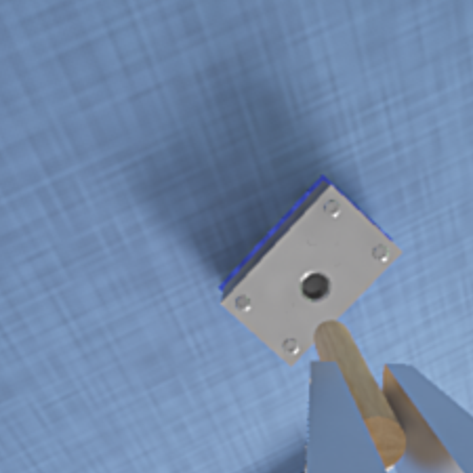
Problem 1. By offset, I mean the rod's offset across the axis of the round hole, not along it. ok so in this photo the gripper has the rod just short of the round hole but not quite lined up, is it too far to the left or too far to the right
too far to the left
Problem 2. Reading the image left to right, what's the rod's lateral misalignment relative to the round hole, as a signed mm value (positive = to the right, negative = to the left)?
-2.4 mm
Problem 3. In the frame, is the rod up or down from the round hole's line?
It's up from the line in the frame.
